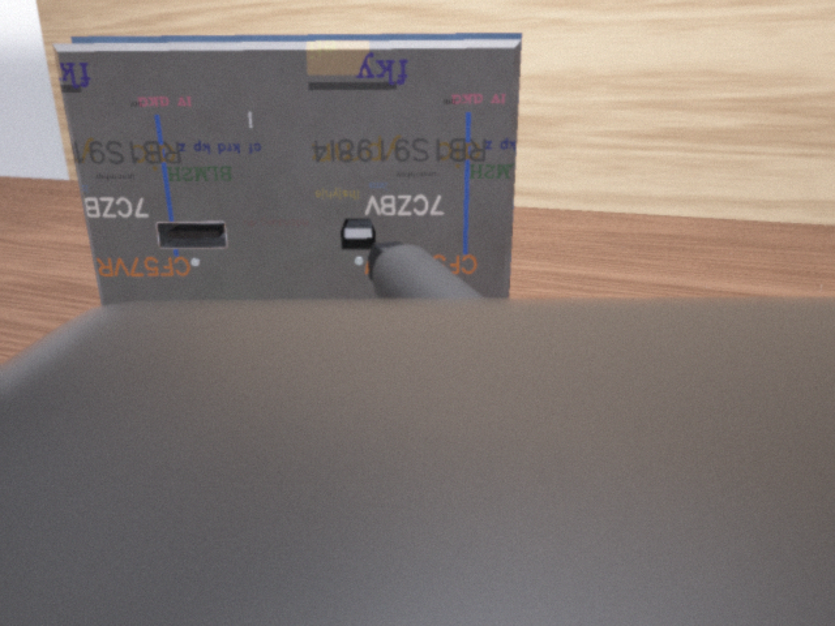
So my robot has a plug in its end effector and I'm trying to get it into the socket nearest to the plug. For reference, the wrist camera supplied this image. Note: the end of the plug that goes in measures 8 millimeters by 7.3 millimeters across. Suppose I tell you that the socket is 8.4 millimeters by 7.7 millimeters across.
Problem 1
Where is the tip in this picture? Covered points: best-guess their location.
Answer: [386, 258]
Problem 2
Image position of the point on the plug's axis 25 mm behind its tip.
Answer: [423, 295]
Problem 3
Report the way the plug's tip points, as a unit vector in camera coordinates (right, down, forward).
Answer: [-0.29, -0.34, 0.89]
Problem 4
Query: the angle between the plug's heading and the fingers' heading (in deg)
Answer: 17 degrees
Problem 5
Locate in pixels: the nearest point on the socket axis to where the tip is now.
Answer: [350, 257]
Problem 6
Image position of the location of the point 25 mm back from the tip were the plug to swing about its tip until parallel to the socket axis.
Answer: [381, 296]
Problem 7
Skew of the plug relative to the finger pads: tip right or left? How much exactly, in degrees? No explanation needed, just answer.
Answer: Left, 17 degrees
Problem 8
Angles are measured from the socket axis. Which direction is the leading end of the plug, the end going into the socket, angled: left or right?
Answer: left
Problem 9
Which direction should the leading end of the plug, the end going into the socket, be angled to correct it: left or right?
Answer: right
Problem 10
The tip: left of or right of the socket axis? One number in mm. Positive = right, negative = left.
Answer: 8
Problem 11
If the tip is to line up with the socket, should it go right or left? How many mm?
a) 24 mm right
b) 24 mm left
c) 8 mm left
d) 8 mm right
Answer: c
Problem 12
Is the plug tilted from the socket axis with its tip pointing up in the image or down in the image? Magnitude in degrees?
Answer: Up, 1 degree
